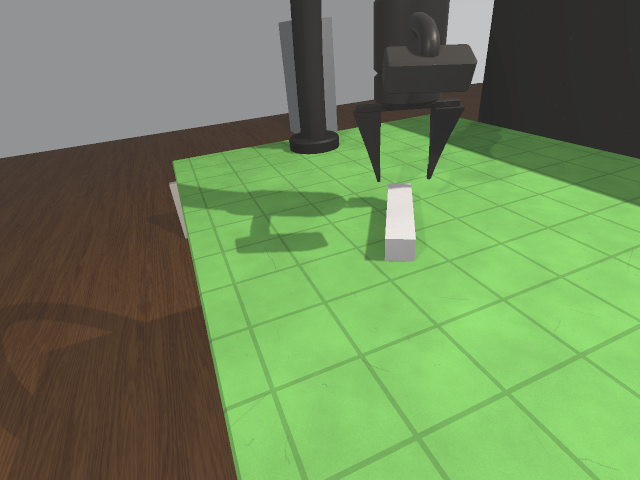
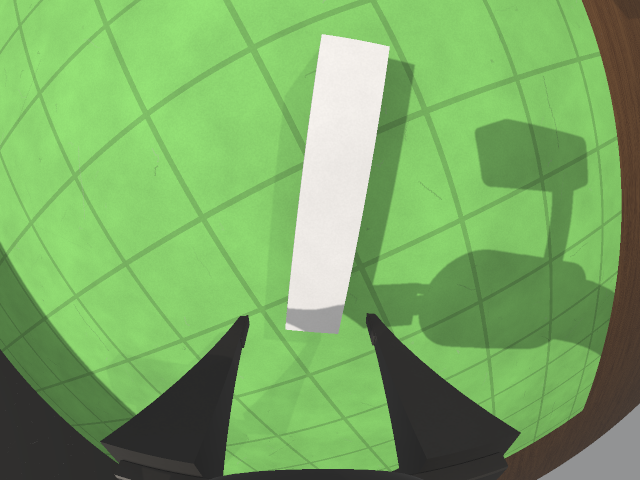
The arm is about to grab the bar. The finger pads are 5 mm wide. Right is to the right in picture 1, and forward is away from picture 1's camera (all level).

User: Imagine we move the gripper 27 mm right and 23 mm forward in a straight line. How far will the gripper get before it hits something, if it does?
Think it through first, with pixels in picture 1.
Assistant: Path of the gripper's tip: [403, 180] to [422, 171]
Height above the table: 32 mm to 32 mm
Nothing is in the way.
Answer: All the way
